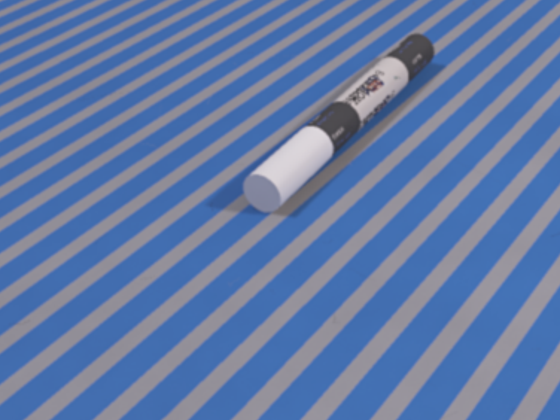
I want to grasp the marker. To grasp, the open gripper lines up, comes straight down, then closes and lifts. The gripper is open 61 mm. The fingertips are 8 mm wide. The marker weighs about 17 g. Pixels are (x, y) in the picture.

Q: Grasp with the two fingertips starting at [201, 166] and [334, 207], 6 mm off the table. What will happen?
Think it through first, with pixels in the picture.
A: Way in: clear.
The fingers overlap it by 10 mm from their tips.
Width at the pads: 16 mm
Once gripped, the pads press on it head-on.
Weight: about 17 g
Center of mass: [349, 112], 63 mm horizontally from the middle of where it's gripped
The pads can hold that.
Answer: It's held firmly, and lifts cleanly.
